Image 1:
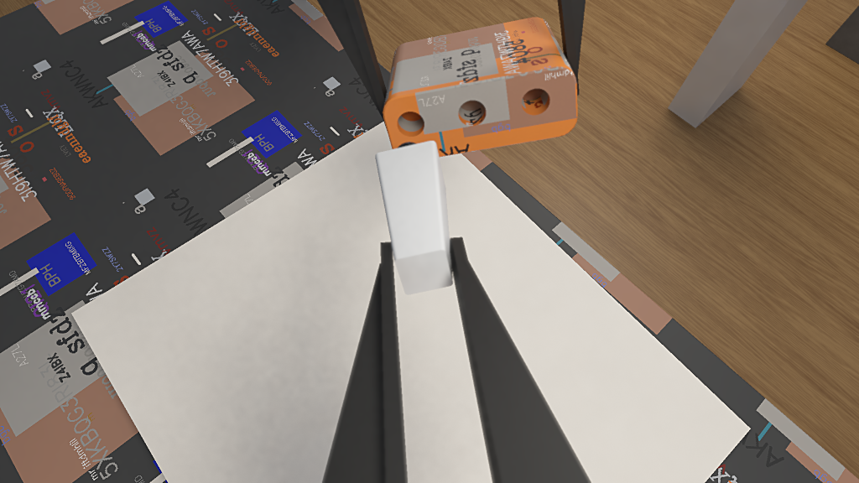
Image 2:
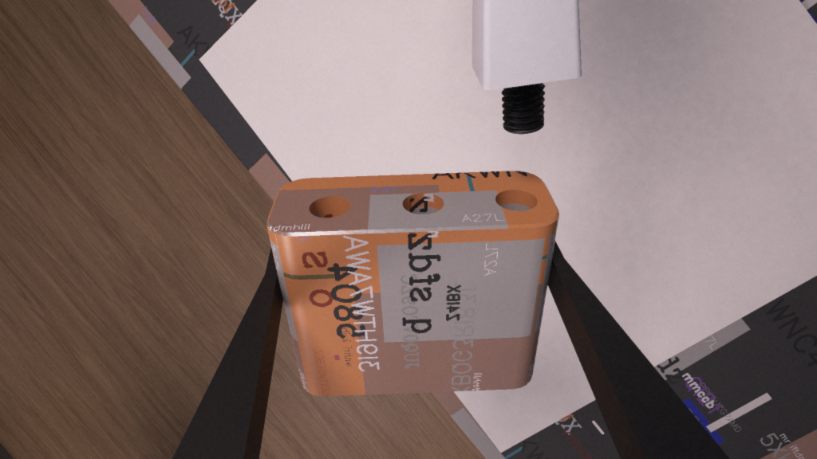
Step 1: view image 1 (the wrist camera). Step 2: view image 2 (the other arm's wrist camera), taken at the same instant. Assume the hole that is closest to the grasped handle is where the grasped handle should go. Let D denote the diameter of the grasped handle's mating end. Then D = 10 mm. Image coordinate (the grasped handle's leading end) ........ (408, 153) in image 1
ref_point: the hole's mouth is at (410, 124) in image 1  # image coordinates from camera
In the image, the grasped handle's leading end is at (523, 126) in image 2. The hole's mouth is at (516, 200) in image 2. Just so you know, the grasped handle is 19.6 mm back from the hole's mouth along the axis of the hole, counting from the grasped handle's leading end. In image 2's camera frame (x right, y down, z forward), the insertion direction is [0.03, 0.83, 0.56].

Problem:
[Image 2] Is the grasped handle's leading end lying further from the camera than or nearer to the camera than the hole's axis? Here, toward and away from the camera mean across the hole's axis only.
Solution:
Further
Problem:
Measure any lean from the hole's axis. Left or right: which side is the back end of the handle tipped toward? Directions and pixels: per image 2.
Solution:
Left
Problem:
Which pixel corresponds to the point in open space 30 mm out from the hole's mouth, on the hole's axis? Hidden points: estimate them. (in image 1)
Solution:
(407, 163)
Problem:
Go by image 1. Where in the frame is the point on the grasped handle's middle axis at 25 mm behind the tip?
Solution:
(413, 191)
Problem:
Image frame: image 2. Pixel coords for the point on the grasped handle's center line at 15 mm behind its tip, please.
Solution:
(522, 63)
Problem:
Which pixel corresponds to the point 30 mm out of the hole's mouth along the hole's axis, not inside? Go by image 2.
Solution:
(528, 86)
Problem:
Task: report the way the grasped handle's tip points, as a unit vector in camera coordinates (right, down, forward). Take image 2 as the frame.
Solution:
[0.13, 0.83, 0.54]
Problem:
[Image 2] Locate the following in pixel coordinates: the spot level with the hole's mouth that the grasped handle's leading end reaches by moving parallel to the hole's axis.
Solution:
(515, 196)
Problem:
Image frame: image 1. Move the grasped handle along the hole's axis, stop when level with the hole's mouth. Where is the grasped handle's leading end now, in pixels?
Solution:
(411, 128)
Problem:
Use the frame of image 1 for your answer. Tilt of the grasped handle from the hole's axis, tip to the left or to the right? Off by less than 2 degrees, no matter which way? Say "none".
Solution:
Left
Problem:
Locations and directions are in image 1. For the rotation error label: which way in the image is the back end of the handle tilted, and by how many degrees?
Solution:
Right, 6°
